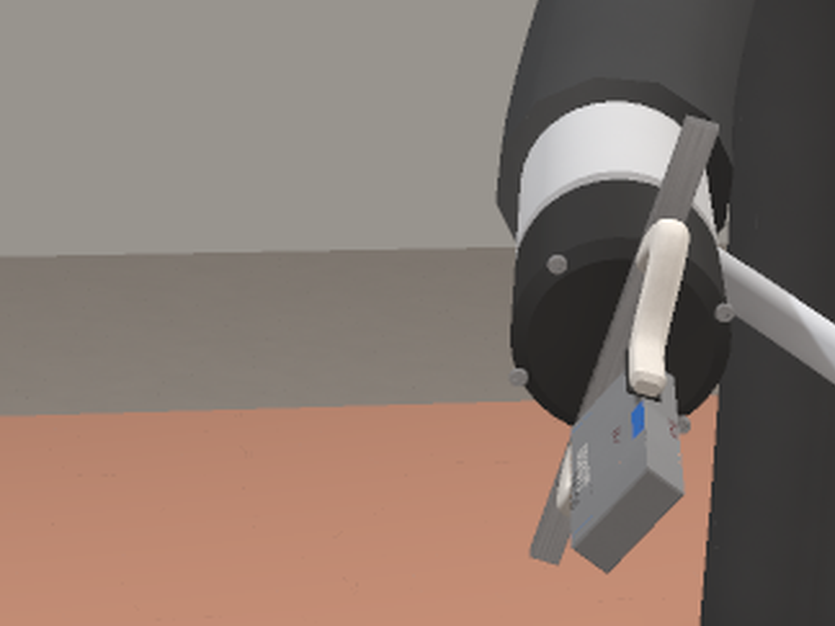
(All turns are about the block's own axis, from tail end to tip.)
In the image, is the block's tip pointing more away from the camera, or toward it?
Toward
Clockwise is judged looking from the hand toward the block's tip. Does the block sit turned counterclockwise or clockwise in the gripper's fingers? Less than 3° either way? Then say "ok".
Counterclockwise
